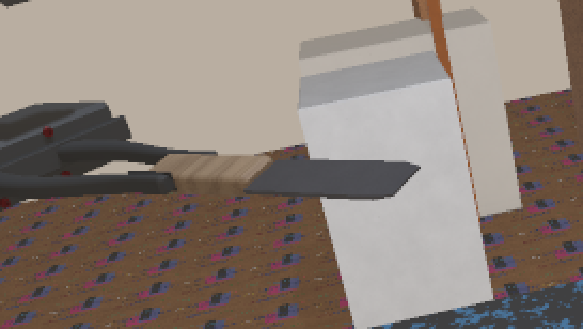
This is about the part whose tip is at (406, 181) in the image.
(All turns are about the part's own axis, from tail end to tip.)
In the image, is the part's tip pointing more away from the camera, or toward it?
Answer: Toward
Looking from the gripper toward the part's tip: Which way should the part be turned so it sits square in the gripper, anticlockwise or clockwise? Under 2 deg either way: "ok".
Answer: Anticlockwise
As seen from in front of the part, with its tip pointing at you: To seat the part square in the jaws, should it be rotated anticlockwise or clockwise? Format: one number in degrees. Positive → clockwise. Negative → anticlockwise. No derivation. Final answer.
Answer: 12
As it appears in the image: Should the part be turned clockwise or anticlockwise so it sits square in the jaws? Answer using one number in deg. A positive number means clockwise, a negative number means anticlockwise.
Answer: 12
